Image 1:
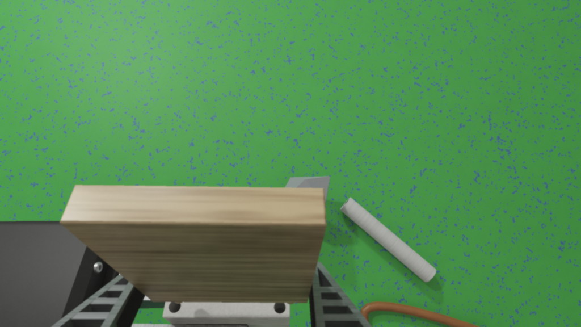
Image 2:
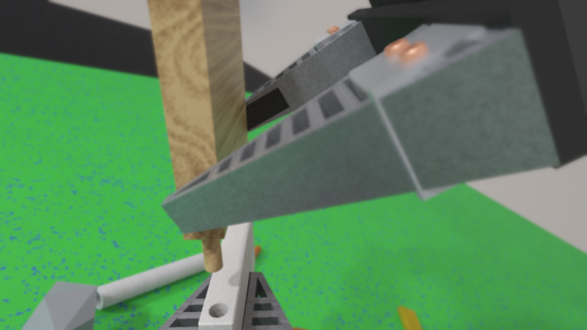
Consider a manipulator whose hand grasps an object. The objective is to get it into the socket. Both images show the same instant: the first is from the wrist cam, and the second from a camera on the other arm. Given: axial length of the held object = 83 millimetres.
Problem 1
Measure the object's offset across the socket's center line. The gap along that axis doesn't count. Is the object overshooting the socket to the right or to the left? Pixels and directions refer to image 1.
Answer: right
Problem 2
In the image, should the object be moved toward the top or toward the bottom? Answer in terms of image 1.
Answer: Bottom
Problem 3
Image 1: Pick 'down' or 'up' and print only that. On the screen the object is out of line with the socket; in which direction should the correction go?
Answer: down
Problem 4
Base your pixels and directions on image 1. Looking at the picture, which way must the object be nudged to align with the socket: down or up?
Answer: Down
